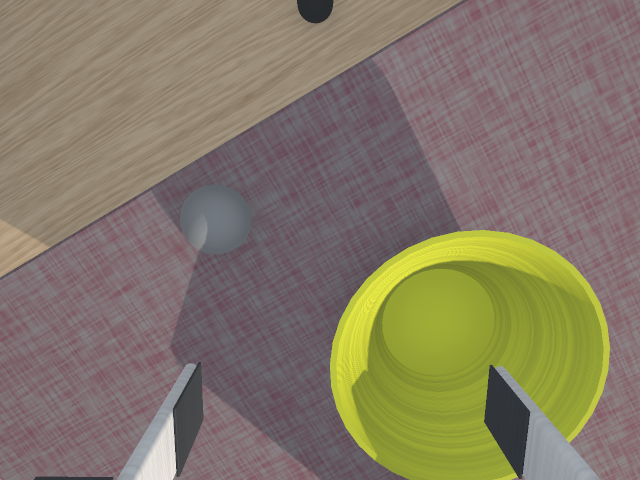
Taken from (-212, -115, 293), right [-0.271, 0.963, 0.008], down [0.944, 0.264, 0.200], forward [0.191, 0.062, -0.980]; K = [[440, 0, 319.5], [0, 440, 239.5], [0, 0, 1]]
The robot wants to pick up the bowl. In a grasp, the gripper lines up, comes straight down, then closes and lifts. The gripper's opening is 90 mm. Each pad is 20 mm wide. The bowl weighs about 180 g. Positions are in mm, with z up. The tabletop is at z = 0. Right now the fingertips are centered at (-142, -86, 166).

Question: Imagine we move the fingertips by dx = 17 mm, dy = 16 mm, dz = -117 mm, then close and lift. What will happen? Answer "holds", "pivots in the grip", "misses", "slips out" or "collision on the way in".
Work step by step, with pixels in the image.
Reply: Open fingertips: (272, 316) and (426, 318)
Their height above the table: 49 mm
Way in: clear.
The fingers overlap it by 19 mm from their tips.
Width at the pads: 20 mm
Once gripped, the pads press on it about 15° from head-on.
Weight: about 180 g
Center of mass: (449, 338), 71 mm horizontally from the middle of where it's gripped
That's more twist than the pads can resist.
Answer: pivots in the grip
